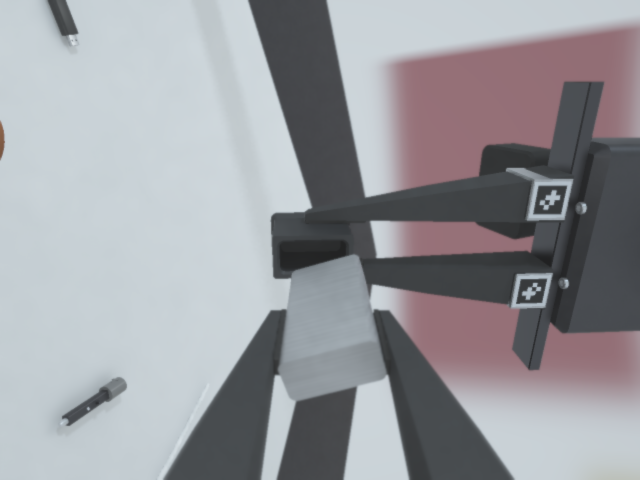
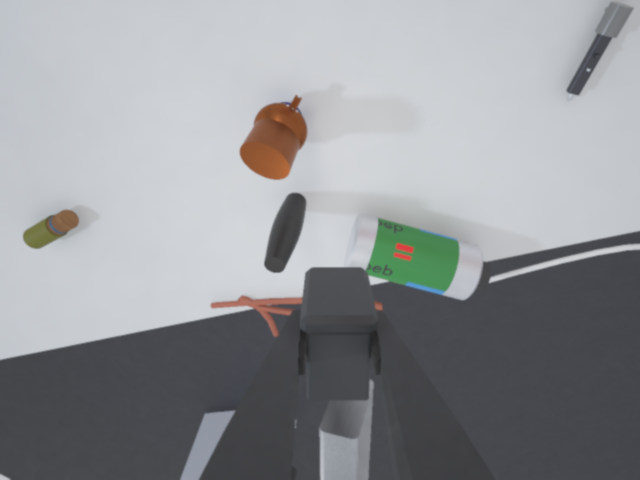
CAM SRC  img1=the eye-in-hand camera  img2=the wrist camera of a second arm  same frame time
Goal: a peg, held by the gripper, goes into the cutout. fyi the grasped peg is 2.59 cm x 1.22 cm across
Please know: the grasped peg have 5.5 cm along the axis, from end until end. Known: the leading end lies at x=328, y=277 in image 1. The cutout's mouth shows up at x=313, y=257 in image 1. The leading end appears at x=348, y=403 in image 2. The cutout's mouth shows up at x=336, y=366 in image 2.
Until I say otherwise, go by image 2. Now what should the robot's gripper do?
Tilt the peg's rear end 4° nearer to the camera, pivoting on its leading end. Turn it 17° clockwise, as seen from its rear end. Shift the peg 3.9 mm to the left and 5.0 mm further from the camera. Then guide it straight in.
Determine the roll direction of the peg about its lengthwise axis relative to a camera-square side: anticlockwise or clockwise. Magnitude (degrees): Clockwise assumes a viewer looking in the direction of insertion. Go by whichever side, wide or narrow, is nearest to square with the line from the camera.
13° anticlockwise
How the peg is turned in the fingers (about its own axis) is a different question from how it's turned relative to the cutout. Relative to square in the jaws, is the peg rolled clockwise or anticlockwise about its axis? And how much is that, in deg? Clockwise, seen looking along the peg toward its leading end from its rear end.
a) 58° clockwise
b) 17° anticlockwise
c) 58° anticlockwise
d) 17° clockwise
b
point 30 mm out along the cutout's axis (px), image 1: x=317, y=292
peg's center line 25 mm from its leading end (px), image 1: x=329, y=311
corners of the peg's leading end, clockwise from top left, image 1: x=290, y=271, x=357, y=253, x=366, y=282, x=300, y=299
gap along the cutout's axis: 10.6 mm
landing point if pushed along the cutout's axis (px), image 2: x=348, y=376
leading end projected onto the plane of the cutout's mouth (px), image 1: x=326, y=265
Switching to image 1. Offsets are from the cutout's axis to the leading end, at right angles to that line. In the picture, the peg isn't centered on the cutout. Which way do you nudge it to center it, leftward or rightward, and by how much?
Leftward, 4.6 mm
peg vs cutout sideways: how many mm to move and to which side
4.6 mm, left
